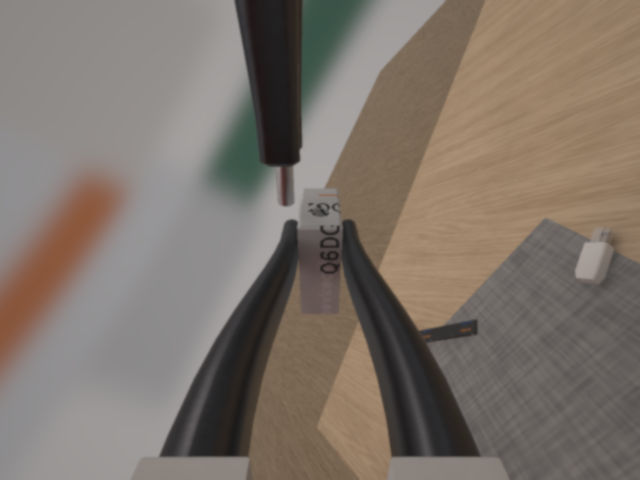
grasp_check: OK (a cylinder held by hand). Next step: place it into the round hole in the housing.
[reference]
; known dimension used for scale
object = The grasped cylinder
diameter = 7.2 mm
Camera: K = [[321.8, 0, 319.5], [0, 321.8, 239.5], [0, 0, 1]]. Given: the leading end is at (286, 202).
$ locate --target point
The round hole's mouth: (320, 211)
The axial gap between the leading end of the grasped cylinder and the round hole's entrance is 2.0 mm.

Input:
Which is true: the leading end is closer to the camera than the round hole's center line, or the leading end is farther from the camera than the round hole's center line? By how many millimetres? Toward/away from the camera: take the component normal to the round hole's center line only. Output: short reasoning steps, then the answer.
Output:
Leading end at (286, 202), round hole at (320, 211)
Gap along the axis ≈ 2.0 mm
Pushed straight in, it lands at (286, 206)
Its miss has a component of 5.8 px farther from the camera
Scale that way ≈ 1.14 px/mm
Offset = 5.8 / 1.14 = 5.1 mm
Answer: farther, 5.1 mm

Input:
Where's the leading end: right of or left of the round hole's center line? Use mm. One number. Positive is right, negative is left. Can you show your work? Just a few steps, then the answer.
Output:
Leading end at (286, 202), round hole at (320, 211)
Gap along the axis ≈ 2.0 mm
Pushed straight in, it lands at (286, 206)
Its miss has a component of 33.9 px left
Scale that way ≈ 2.33 px/mm
Offset = 33.9 / 2.33 = 14.5 mm
Answer: -14.5
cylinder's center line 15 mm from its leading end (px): (284, 170)
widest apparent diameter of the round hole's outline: 18 px
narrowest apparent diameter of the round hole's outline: 9 px
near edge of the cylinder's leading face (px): (286, 207)
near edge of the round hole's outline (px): (321, 216)
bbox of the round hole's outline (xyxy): [311, 207, 329, 216]
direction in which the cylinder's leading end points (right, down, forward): [-0.02, 0.80, 0.60]
